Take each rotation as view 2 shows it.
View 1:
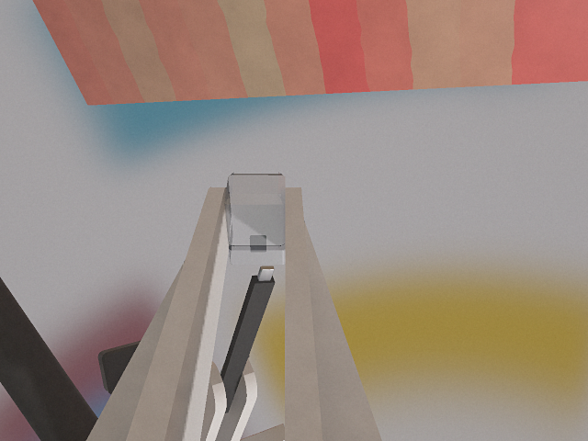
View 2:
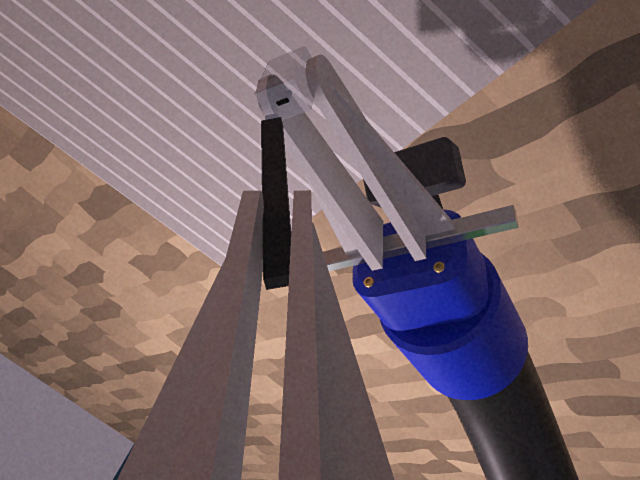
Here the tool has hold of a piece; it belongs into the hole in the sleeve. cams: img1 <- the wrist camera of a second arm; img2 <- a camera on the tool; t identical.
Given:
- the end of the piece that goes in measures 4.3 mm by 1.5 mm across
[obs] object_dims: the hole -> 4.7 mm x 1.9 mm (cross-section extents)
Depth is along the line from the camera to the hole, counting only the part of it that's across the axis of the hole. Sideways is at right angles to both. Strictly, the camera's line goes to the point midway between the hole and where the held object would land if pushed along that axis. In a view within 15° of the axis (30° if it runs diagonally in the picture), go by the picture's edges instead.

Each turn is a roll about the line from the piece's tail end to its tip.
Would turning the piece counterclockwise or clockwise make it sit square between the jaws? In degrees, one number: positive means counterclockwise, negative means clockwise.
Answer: -9
